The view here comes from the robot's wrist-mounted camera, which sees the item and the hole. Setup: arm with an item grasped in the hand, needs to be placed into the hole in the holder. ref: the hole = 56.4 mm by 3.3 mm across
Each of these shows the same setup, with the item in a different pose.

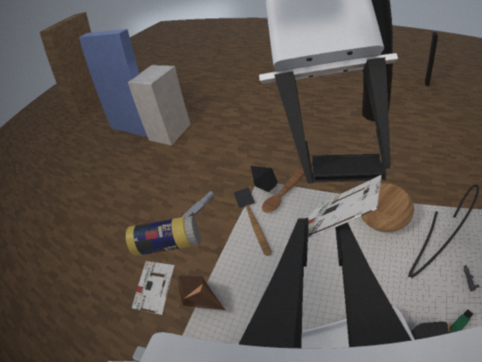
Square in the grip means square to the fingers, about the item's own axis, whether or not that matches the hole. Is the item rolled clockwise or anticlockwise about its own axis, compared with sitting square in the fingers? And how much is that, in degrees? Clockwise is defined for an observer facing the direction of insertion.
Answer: anticlockwise, 26°
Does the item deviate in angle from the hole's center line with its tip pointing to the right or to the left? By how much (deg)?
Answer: right, 10°
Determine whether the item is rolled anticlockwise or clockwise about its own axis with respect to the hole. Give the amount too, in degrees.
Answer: anticlockwise, 28°
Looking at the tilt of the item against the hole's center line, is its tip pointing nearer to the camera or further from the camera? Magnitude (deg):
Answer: further, 17°
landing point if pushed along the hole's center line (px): (348, 183)

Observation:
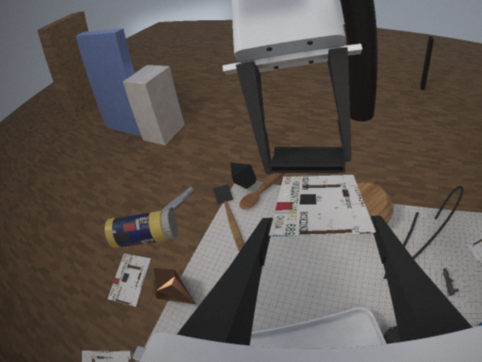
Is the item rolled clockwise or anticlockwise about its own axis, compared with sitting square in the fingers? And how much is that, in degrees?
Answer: 0°
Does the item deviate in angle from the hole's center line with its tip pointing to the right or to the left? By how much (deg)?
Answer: left, 1°
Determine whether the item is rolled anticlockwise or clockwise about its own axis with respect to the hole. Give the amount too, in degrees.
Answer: anticlockwise, 1°
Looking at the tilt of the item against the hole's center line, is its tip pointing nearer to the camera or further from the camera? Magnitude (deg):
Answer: further, 4°
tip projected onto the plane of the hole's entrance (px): (318, 172)

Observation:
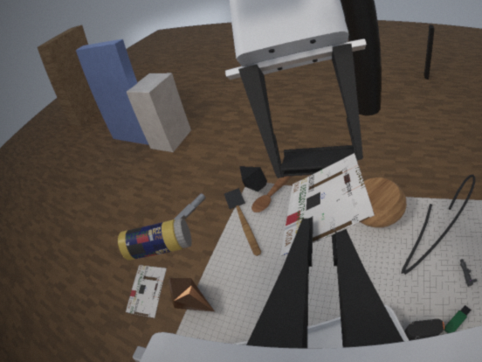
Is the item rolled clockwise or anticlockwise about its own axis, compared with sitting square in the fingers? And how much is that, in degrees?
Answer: anticlockwise, 28°
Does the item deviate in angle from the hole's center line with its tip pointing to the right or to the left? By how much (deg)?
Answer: 0°
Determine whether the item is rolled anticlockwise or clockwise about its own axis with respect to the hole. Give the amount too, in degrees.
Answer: anticlockwise, 25°
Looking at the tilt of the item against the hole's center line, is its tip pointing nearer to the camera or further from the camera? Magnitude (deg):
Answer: 0°
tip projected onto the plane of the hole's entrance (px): (323, 168)
